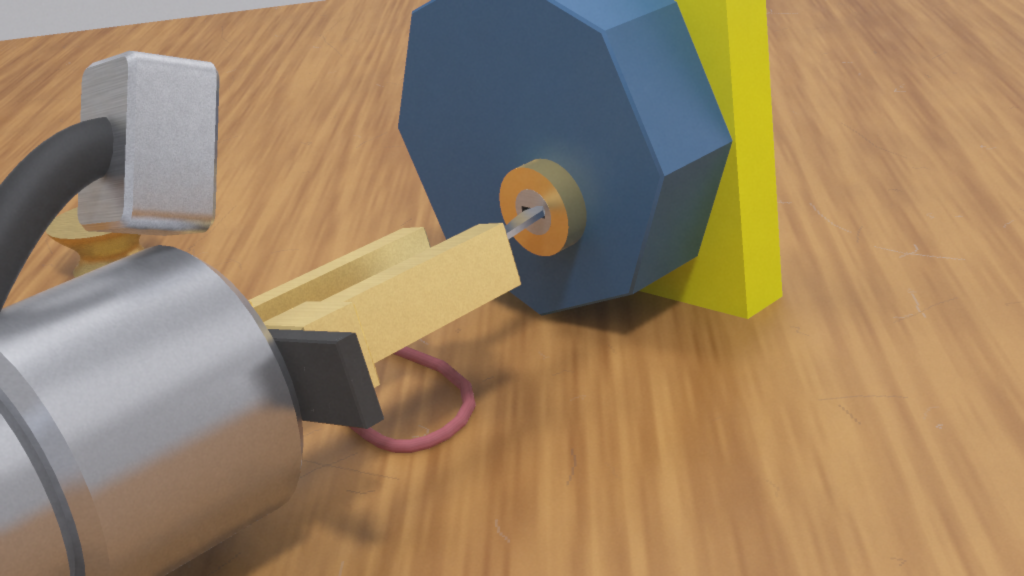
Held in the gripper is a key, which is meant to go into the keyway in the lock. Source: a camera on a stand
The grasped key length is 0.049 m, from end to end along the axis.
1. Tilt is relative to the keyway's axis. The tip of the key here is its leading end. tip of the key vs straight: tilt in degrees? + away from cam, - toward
-4°
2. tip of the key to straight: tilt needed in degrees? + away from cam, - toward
+4°
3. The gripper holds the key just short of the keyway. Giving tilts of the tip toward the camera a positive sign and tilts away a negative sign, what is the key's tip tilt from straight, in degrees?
+4°
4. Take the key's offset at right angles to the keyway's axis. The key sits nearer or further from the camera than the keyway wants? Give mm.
Nearer, 5.4 mm.
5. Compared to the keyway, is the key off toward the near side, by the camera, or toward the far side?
Toward the near side, 5.4 mm.
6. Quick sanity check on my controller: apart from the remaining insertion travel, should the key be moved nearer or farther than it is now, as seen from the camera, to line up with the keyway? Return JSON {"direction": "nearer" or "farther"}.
{"direction": "farther"}
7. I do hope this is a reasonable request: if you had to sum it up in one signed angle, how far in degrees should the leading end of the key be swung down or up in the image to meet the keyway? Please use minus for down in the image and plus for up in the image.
-5°
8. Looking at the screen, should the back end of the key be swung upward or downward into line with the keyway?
upward
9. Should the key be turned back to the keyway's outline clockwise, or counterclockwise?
clockwise
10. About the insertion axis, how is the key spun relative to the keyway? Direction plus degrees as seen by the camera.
CCW 12°
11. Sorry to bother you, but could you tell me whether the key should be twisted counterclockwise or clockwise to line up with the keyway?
Clockwise
